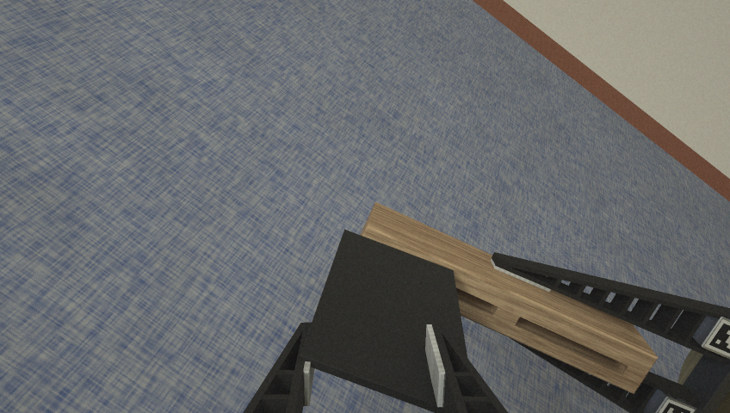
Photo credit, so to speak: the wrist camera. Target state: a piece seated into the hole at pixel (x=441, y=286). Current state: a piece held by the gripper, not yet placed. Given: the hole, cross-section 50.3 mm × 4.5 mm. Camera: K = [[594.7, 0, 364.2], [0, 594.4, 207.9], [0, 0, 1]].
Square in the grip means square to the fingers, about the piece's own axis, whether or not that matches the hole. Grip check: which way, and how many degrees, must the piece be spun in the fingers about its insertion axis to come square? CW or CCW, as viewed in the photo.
CCW 19°
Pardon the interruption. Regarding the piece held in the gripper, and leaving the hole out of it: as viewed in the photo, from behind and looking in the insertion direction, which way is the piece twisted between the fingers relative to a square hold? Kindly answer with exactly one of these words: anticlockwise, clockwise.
clockwise
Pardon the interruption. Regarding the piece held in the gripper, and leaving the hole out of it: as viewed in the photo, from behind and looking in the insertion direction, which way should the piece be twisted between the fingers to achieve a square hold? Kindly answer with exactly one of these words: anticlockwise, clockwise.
anticlockwise
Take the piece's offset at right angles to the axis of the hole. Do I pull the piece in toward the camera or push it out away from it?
Push it out away from the camera, 14.9 mm.
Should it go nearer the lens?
No
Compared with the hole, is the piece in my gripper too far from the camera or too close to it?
It's too close to the camera.
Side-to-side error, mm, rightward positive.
-18.3 mm
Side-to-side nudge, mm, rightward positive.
18.3 mm
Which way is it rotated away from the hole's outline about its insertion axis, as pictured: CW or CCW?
CCW
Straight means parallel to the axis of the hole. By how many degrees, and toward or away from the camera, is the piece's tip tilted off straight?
2 degrees, toward the camera.
